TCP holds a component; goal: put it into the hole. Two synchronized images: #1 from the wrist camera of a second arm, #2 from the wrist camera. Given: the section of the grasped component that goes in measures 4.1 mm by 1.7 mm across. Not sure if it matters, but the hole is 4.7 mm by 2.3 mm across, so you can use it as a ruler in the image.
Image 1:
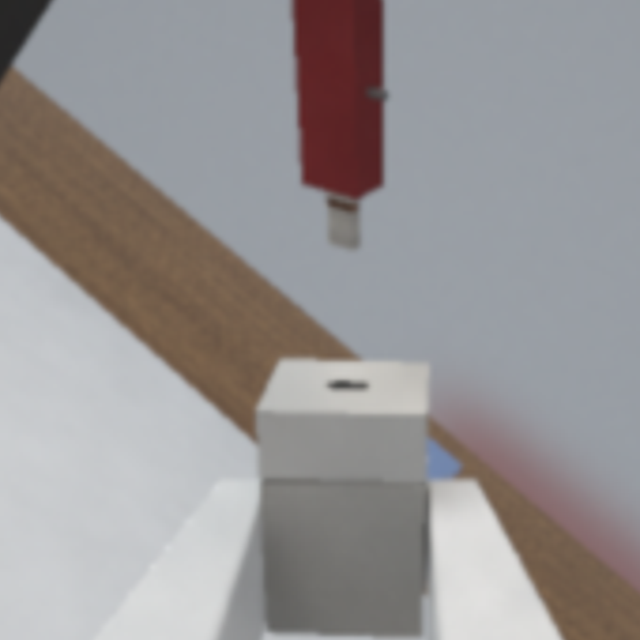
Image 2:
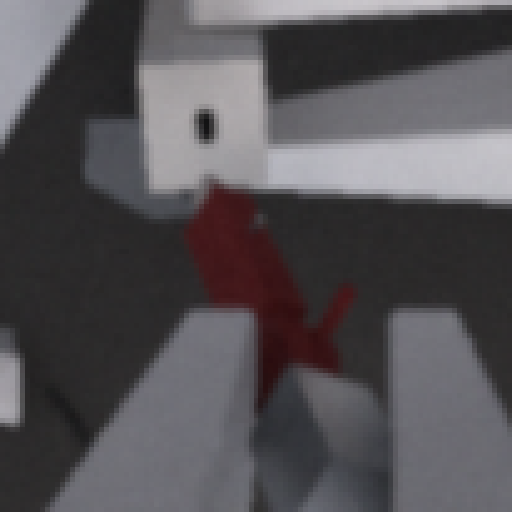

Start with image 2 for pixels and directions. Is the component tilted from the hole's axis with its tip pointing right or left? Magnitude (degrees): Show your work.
Tip at (204, 187)
50 mm back along its center line: (319, 439)
If it were straight, that would be at (198, 460)
The difference has a component of 120.8 px right
At about 11.57 px/mm, that's 120.8 / 11.57 = 10.4 mm
Its rear end leans asin(10.4 / 50) = 12° that way, so its tip points left
Answer: Left, 12°

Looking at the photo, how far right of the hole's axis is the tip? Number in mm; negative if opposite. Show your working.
Tip at (204, 187), hole at (205, 126)
Gap along the axis ≈ 16.8 mm
Pushed straight in, it lands at (205, 128)
Its miss has a component of 0.0 px right
Scale that way ≈ 7.58 px/mm
Offset = 0.0 / 7.58 = 0.0 mm
Answer: 0.0

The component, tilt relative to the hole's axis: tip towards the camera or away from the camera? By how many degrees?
Away, 1°
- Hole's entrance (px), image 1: (347, 385)
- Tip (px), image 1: (344, 244)
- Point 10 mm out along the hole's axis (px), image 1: (347, 303)
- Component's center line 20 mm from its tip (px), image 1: (339, 64)
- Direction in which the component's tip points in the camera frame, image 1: [0.00, 0.86, 0.51]
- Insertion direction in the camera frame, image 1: [-0.01, 0.95, 0.32]
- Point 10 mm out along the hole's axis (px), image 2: (204, 160)
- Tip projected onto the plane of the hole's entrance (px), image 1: (346, 385)

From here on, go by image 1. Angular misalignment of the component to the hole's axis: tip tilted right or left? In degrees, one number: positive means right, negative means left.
1

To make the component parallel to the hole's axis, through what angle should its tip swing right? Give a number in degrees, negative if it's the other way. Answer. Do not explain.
-1
